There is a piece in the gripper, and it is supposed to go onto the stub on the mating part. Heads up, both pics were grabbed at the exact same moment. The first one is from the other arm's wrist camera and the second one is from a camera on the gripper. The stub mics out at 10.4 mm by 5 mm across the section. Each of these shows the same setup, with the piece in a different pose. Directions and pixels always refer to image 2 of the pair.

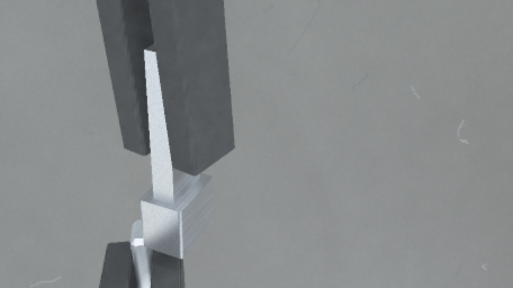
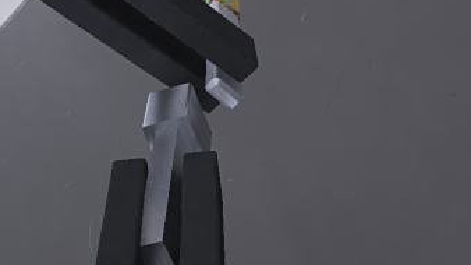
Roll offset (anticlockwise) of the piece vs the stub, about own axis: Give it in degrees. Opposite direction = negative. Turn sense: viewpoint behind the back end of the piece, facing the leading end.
-28.4
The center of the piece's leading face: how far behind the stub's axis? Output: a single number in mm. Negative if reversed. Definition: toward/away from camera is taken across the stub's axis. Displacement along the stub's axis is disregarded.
4.4
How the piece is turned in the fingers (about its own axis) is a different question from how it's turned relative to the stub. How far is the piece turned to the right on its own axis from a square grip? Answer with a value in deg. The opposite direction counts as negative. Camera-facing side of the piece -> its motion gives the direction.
-12.7
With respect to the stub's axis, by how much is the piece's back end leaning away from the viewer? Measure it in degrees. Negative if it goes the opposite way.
2.4
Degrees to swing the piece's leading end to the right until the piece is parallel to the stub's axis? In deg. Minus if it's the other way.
-2.1
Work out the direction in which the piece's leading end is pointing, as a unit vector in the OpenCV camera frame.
[-0.04, -0.50, 0.87]

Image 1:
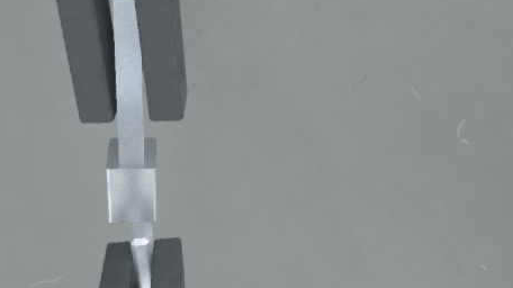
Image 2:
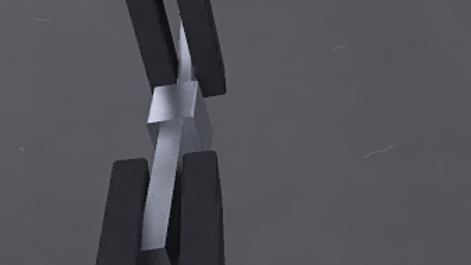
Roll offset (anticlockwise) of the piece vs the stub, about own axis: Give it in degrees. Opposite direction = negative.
4.2
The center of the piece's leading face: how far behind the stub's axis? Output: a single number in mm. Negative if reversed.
-4.5
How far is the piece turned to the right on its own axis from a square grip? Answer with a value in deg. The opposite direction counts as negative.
-7.6
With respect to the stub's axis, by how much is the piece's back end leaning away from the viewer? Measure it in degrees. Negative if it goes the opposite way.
6.5
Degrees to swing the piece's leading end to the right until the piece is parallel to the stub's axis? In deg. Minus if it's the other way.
-4.1
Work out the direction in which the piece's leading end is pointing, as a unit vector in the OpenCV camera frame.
[-0.02, -0.54, 0.84]

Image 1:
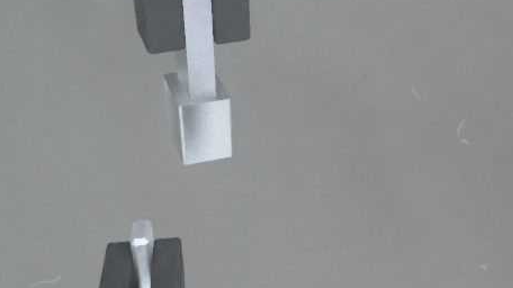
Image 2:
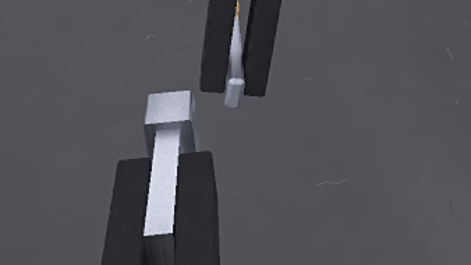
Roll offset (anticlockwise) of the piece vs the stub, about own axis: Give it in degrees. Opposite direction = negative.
13.9
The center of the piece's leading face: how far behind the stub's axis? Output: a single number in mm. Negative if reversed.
-10.2
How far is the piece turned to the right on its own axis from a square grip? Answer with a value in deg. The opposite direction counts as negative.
0.0
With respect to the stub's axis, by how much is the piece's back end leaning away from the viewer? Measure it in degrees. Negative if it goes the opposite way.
-0.4
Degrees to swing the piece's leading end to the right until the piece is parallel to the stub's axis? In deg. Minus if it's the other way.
-0.5
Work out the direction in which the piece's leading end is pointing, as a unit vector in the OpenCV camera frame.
[-0.09, -0.43, 0.90]
